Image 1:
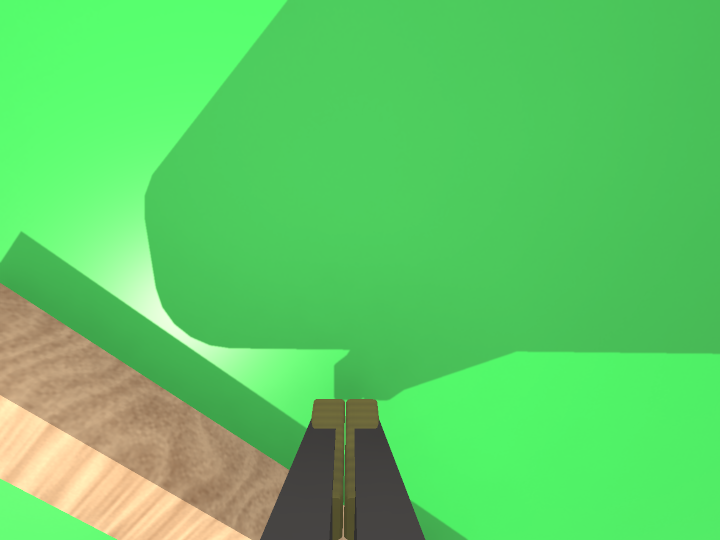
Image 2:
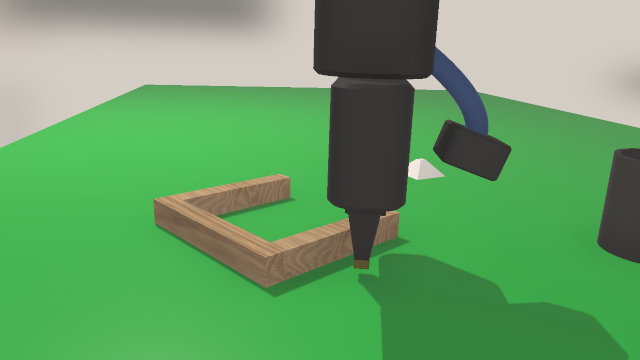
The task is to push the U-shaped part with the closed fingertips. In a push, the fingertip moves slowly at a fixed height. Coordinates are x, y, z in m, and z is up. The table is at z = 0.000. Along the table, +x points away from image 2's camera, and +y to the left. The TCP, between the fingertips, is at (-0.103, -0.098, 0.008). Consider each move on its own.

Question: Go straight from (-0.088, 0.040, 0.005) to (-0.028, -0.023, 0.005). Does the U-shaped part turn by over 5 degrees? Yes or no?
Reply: No

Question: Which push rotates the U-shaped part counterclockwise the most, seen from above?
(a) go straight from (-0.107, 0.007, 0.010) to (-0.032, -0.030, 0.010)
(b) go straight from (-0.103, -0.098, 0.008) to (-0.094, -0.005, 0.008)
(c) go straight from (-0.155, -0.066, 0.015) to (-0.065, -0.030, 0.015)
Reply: (a)

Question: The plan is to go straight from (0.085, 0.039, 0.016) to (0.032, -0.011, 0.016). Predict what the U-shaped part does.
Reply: It slides, and turns clockwise by about 10° (seen from above).

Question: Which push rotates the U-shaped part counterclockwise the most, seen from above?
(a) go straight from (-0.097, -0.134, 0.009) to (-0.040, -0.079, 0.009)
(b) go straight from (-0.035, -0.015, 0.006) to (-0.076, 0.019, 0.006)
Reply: (a)

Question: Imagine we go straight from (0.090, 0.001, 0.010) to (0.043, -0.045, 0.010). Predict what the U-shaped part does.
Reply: It slides, and turns clockwise by about 15° (seen from above).

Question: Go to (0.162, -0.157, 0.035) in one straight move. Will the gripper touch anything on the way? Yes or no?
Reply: Yes

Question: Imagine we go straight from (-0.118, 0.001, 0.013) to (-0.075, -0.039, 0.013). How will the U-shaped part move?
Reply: It slides, and turns counterclockwise by about 20° (seen from above).

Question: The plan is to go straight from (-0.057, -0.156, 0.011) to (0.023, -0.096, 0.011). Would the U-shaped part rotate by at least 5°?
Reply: Yes

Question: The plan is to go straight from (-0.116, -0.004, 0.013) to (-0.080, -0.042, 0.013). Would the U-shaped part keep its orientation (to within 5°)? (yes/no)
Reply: no
